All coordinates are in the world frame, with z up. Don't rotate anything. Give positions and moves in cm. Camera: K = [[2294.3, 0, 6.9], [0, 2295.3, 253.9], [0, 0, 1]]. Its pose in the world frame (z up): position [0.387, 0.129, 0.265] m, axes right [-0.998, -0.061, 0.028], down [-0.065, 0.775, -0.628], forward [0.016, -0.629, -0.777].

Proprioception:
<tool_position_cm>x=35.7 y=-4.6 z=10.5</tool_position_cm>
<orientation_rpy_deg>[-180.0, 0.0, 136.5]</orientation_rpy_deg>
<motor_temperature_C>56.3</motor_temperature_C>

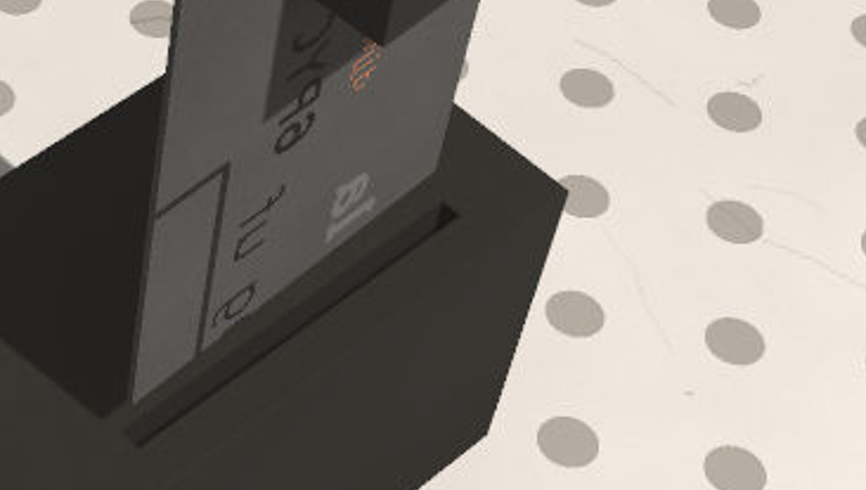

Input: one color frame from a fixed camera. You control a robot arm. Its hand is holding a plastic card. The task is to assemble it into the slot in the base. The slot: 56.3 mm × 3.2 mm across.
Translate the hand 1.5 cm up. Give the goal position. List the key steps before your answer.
Now at x=35.7 y=-4.6 z=10.5
Move by x=0.0 y=0.0 z=1.5
x: 35.7 + 0.0 = 35.7
y: -4.6 + 0.0 = -4.6
z: 10.5 + 1.5 = 12.0
So: x=35.7 y=-4.6 z=12.0
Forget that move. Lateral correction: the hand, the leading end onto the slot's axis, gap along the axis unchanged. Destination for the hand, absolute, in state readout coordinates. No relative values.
x=35.5 y=-4.6 z=10.5
